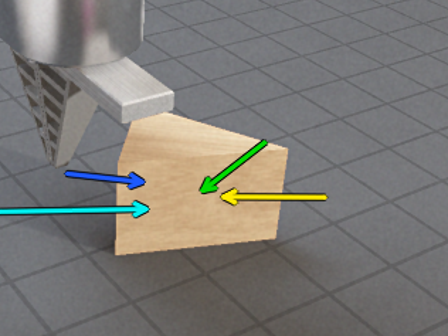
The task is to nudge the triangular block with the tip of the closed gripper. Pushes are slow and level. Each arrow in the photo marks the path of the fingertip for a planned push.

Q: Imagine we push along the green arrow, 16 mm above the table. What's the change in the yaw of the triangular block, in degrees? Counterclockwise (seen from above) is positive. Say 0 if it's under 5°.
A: -29
